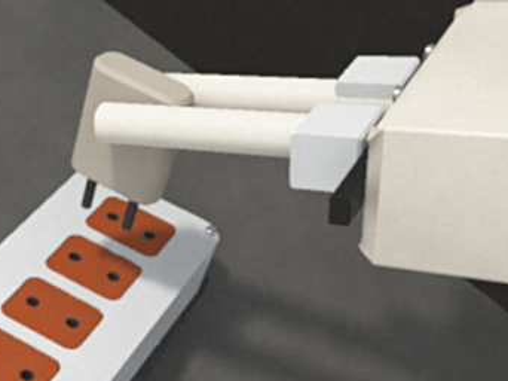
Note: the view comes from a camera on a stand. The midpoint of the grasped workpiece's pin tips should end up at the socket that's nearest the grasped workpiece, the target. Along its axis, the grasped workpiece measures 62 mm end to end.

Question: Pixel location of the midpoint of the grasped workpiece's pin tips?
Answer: [105, 217]

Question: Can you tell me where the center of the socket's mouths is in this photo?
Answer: [94, 266]

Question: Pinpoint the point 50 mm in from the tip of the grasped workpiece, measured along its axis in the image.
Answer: [136, 106]

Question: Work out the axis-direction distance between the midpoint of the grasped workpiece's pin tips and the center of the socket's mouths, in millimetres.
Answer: 28.8 mm

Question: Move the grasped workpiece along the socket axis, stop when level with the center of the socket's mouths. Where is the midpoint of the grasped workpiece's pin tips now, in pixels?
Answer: [90, 271]

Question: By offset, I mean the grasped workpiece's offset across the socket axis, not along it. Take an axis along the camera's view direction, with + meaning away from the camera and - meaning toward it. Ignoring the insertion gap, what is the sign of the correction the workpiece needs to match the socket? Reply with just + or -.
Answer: +

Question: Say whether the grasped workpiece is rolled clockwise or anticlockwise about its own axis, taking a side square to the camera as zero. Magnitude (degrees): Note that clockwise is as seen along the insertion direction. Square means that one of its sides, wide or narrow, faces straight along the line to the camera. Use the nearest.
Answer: clockwise, 19°
